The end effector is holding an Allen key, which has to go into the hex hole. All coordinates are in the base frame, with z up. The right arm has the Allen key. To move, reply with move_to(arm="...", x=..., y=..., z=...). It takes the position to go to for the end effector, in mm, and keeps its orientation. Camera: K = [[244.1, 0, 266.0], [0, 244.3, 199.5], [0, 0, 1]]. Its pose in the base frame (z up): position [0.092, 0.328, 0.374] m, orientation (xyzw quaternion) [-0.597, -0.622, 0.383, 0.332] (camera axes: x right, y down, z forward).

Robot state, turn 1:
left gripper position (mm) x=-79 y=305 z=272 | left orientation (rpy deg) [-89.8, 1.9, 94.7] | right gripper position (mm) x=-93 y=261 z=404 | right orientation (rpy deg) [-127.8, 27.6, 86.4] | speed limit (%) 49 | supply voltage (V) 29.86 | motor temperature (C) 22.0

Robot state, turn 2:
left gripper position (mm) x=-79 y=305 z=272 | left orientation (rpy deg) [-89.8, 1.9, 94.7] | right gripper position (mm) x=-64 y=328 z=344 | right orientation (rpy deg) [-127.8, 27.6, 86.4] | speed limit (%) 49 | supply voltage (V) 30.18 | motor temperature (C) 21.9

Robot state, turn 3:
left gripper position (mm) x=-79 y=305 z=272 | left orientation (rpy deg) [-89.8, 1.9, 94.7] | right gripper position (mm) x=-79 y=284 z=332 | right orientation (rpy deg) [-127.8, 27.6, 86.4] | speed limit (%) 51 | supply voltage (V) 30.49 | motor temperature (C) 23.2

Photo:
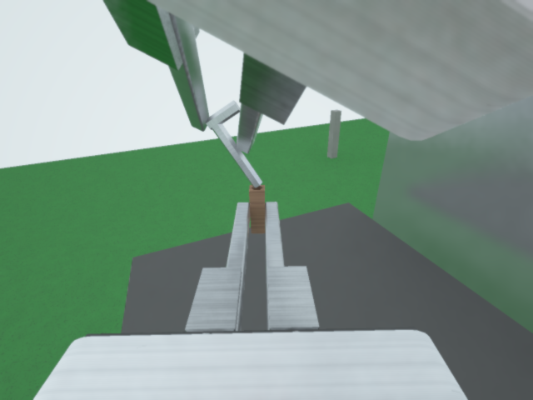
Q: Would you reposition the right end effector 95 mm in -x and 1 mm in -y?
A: move_to(arm="right", x=-174, y=283, z=332)
